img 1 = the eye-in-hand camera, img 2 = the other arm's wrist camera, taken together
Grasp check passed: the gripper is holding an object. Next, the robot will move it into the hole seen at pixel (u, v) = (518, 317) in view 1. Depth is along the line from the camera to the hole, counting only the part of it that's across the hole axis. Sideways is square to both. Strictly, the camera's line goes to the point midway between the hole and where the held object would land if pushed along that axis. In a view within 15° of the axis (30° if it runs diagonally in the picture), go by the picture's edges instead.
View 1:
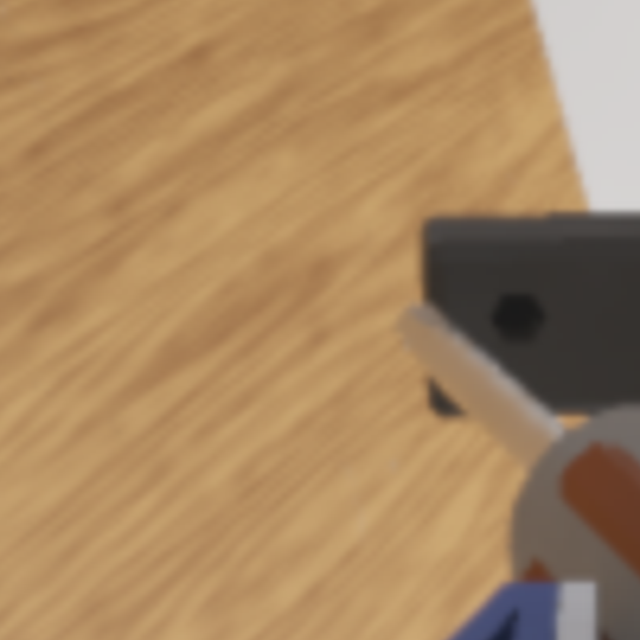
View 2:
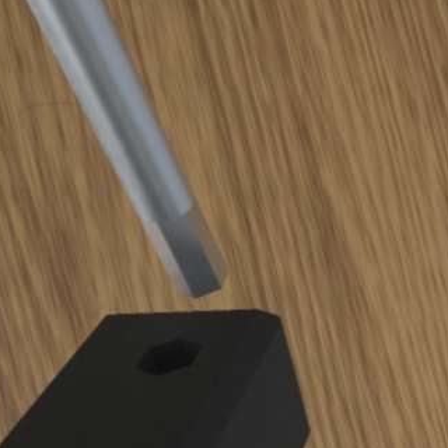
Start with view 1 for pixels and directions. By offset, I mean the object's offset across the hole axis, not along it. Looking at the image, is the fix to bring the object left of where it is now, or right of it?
The fix is to bring it right.
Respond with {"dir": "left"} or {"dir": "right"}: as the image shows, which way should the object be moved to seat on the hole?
{"dir": "right"}
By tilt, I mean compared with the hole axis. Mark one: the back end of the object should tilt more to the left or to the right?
left
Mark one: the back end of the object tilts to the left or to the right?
right
